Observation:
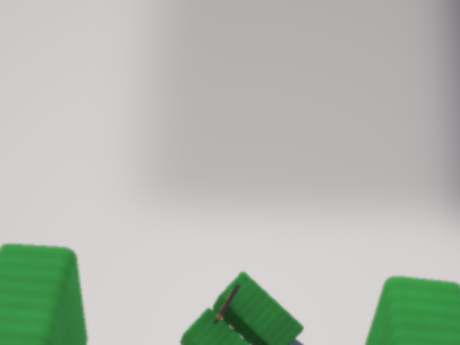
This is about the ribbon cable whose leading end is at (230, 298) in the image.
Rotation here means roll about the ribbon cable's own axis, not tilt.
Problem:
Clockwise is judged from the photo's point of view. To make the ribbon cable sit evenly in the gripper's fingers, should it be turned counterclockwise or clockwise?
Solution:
Clockwise
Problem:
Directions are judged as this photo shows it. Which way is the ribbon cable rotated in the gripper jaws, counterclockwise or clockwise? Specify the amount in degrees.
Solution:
13° counterclockwise
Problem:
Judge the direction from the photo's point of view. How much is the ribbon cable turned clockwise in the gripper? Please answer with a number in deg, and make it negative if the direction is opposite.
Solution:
-13
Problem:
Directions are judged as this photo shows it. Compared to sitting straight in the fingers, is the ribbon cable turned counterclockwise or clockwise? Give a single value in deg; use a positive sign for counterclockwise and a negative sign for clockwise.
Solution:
13
